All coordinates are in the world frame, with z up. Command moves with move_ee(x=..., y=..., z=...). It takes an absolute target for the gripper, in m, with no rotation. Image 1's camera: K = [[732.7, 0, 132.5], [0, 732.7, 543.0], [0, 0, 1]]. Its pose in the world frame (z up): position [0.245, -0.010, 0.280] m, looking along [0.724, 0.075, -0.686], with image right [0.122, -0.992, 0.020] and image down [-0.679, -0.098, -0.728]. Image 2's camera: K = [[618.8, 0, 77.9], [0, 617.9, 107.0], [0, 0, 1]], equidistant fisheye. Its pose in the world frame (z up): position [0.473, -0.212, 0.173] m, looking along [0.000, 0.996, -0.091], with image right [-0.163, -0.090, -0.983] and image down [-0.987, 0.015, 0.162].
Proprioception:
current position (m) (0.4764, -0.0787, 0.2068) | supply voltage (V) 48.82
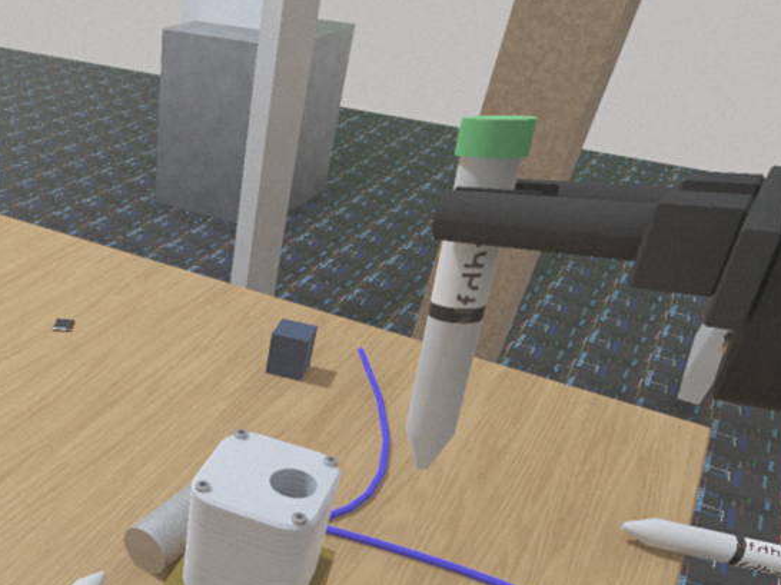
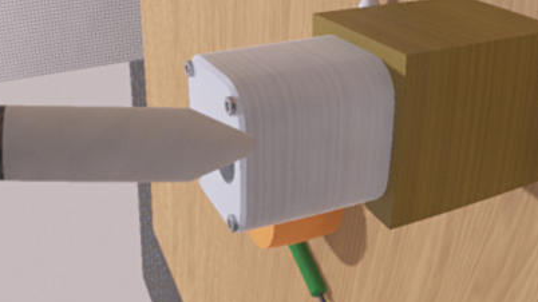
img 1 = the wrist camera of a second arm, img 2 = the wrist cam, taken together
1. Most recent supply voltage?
48.82 V
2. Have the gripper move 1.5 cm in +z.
move_ee(x=0.4764, y=-0.0787, z=0.2218)
